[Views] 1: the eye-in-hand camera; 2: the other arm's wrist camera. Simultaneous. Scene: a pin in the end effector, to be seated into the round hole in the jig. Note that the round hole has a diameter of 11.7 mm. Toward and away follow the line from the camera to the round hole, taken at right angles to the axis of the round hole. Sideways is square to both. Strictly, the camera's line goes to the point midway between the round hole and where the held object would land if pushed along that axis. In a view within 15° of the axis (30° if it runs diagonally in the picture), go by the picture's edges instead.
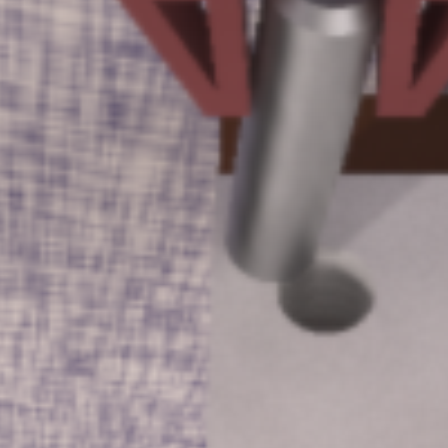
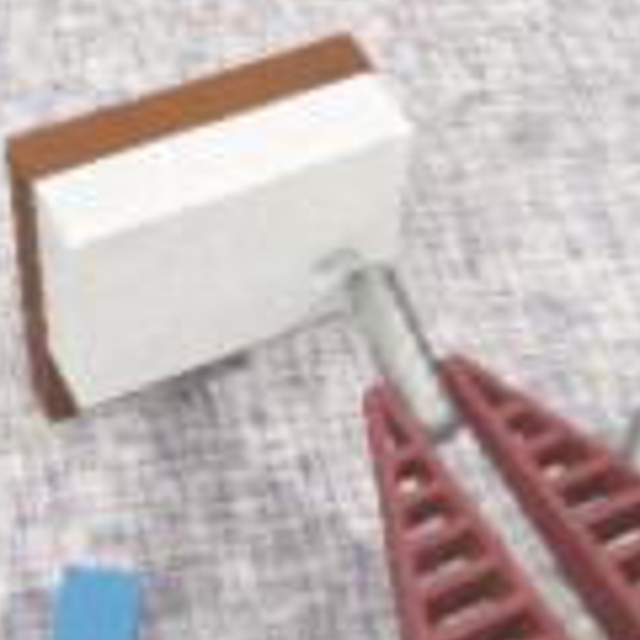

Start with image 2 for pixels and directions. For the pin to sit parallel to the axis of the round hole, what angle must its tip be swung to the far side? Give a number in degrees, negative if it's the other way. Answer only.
-4
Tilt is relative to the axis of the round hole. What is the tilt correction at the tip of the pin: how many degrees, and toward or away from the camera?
4° toward the camera
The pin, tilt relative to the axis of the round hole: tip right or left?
Right
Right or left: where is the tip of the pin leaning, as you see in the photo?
right
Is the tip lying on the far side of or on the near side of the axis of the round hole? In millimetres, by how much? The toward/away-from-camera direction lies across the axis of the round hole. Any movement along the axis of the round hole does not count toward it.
Far side, 7.4 mm
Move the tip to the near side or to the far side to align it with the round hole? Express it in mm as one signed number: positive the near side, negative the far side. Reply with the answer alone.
7.4
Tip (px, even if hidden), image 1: (269, 249)
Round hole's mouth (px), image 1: (326, 290)
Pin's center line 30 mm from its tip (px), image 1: (308, 66)
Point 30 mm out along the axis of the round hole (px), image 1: (329, 111)
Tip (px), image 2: (364, 275)
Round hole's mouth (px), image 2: (336, 267)
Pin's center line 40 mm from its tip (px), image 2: (437, 430)
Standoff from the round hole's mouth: 0.8 mm
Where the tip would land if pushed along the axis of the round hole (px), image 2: (363, 272)
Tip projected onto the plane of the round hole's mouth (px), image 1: (269, 253)
